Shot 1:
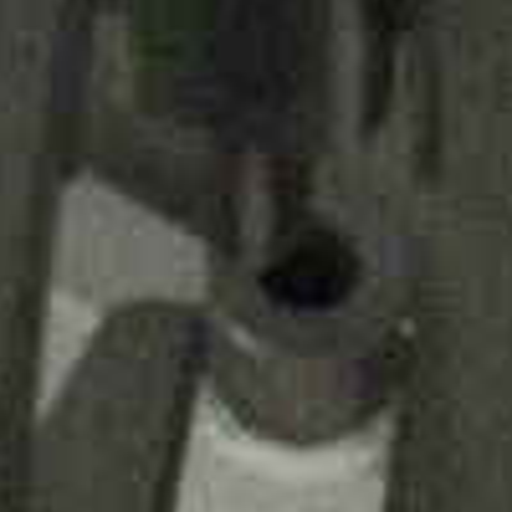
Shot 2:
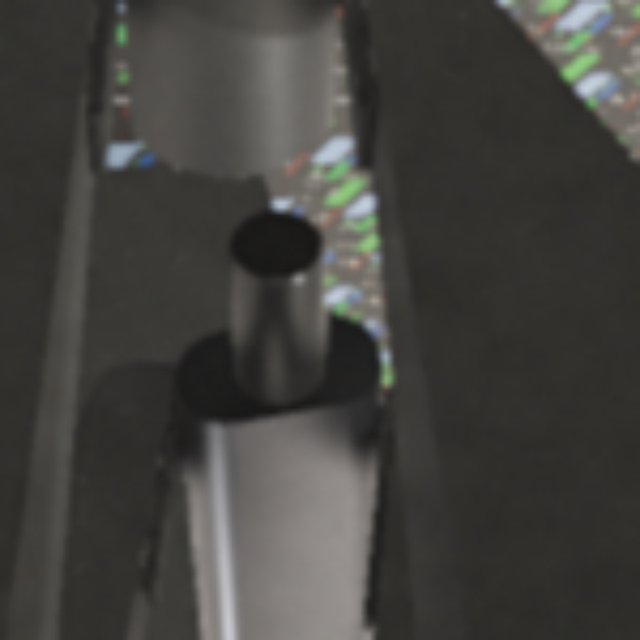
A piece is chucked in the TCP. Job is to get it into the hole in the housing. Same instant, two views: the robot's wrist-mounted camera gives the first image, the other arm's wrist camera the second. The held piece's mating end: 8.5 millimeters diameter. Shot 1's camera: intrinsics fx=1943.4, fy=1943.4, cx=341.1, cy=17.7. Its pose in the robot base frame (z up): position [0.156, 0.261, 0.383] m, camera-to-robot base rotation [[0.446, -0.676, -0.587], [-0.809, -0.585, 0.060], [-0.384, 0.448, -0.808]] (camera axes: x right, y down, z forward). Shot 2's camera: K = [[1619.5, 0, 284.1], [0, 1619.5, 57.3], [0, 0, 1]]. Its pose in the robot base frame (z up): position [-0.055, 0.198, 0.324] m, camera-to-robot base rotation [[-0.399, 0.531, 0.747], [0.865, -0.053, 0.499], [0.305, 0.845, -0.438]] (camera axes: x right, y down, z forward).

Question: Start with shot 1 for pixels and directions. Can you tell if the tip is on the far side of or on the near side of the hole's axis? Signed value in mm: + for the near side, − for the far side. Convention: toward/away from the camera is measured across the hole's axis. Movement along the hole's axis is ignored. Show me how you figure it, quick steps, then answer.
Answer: Shot 1: tip at (255, 222), hole at (308, 262)
Shot 2: tip at (276, 244), hole at (231, 113)
Let g be the gap along the axis, d the offset away from shot 1's camera, and s the offset to the right in shot 1
s ≈ -4.2 mm
In shot 1 it looks 2.8 mm out along the axis: 0.44 g + 0.9 d + 0.03 s = 2.8
In shot 2 it looks 11.3 mm out along the axis: 0.79 g - 0.61 d - 0.08 s = 11.3
Solving: g = 11.9 mm, d = -2.6 mm
=> 2.6
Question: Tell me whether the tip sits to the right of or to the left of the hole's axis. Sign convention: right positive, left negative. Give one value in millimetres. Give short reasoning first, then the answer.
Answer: Tip at (255, 222), hole at (308, 262)
Gap along the axis ≈ 11.9 mm
Pushed straight in, it lands at (255, 291)
Its miss has a component of 52.3 px left
Scale that way ≈ 12.52 px/mm
Offset = 52.3 / 12.52 = 4.2 mm
=> -4.2
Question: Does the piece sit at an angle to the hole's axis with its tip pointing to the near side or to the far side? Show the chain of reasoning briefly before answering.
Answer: Tip at (255, 222)
20 mm back along its center line: (250, 53)
If it were straight, that would be at (253, 84)
The difference has a component of 31.4 px to the far side
At about 12.9 px/mm, that's 31.4 / 12.9 = 2.4 mm
Its tail end leans asin(2.4 / 20) = 7° that way, so its tip points to the near side
=> near side
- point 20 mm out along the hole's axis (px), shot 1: (313, 140)
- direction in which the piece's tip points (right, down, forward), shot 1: [-0.02, 0.64, 0.77]
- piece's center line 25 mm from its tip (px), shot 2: (281, 412)
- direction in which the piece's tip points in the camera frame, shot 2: [-0.01, -0.73, -0.68]
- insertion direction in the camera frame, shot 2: [0.01, -0.81, -0.59]
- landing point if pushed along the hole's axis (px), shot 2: (278, 136)
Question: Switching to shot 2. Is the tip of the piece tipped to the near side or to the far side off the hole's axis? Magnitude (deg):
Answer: near side, 7 degrees
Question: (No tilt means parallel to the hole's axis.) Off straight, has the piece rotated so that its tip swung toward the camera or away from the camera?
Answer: Toward the camera
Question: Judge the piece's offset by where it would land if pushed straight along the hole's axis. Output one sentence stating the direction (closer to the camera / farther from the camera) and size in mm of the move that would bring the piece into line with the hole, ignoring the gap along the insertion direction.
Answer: Move it 3.0 mm farther from the camera.
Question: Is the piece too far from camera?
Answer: No
